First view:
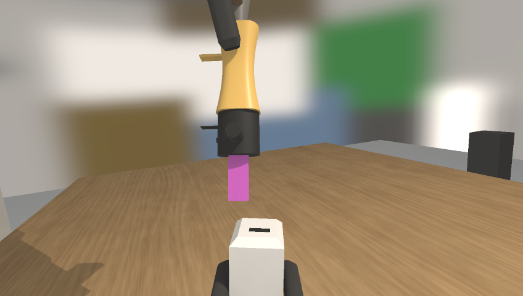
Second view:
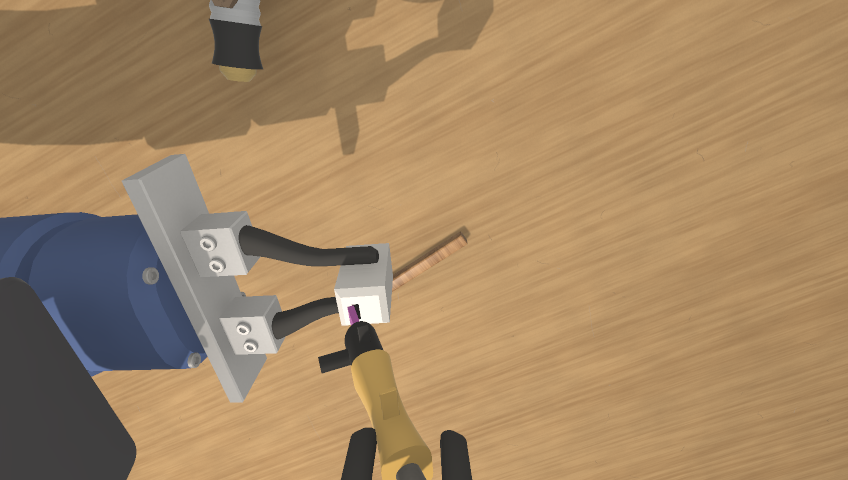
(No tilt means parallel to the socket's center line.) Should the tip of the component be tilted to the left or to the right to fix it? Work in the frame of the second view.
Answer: The tip should be tilted to the right.

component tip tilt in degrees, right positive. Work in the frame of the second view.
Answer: -17

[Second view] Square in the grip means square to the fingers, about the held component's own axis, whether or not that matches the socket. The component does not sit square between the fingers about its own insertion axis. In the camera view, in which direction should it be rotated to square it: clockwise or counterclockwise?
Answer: Clockwise

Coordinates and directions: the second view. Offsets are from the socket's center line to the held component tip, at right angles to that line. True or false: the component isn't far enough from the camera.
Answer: True

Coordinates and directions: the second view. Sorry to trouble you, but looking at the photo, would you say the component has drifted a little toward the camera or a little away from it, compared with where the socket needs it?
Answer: toward

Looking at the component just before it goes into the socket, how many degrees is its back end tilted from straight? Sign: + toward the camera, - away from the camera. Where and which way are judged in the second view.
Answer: +8°

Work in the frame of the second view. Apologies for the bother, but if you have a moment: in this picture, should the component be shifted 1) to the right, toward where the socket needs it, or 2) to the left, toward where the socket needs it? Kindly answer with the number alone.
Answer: 1
